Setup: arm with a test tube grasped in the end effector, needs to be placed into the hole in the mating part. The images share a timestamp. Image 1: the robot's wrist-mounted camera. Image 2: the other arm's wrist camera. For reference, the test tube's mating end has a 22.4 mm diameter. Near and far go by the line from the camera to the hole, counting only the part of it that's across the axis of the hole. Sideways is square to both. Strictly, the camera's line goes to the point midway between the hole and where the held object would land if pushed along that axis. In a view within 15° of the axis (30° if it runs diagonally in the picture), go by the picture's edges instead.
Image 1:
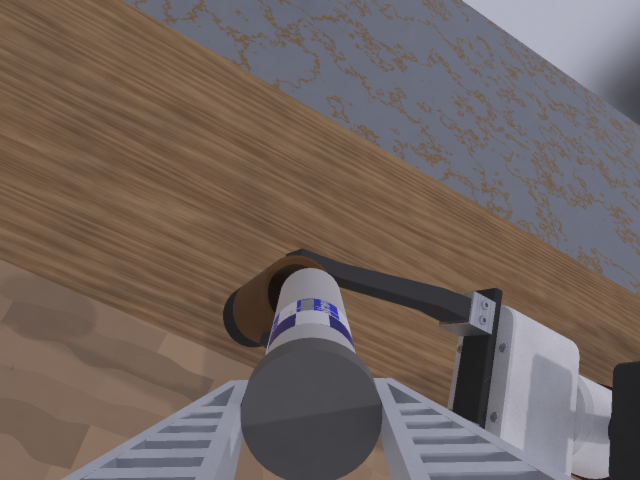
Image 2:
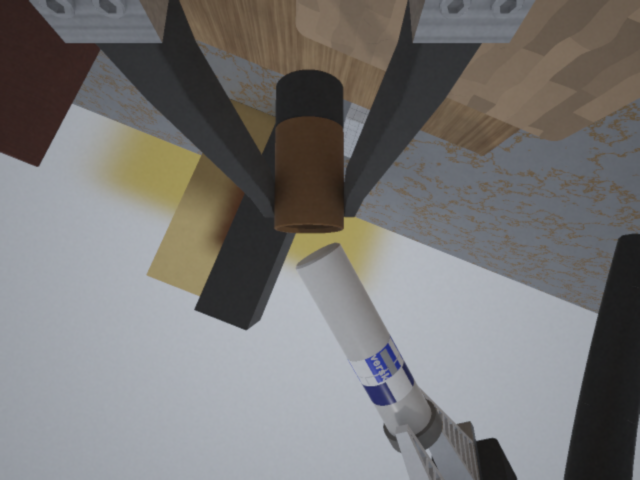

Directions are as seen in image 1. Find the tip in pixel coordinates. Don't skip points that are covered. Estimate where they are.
(310, 297)
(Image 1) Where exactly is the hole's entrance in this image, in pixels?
(299, 293)
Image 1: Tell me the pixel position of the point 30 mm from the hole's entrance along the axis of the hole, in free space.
(330, 277)
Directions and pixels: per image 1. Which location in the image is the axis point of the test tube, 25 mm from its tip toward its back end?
(310, 315)
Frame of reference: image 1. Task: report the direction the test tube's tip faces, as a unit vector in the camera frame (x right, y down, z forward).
[-0.02, -0.13, 0.99]
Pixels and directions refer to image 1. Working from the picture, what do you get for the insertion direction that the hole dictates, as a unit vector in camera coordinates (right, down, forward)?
[-0.38, 0.26, 0.89]
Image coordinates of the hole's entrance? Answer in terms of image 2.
(309, 229)
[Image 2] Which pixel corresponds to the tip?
(316, 254)
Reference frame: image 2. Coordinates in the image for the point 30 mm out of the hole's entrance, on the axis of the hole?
(309, 297)
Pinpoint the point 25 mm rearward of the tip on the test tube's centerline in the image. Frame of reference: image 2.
(343, 302)
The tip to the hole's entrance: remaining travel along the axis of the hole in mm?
10.9 mm
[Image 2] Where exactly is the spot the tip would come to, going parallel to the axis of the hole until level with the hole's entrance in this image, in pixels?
(316, 229)
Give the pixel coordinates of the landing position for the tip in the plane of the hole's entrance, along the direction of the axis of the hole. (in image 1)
(299, 302)
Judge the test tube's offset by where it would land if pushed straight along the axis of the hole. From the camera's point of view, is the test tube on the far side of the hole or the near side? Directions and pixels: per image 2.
The near side
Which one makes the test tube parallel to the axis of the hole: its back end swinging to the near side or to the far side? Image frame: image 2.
near side
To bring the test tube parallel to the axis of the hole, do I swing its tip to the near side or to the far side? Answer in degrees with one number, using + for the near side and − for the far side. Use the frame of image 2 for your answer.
-13
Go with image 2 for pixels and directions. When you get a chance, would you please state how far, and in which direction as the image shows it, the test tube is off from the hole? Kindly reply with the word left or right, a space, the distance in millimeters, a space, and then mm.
right 3.2 mm
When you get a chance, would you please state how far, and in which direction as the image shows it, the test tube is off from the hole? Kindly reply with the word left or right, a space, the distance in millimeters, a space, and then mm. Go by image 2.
right 3.2 mm
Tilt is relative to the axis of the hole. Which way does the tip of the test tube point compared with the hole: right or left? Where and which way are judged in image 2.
Left
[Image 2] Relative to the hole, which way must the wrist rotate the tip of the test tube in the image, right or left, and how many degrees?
Right, 29 degrees
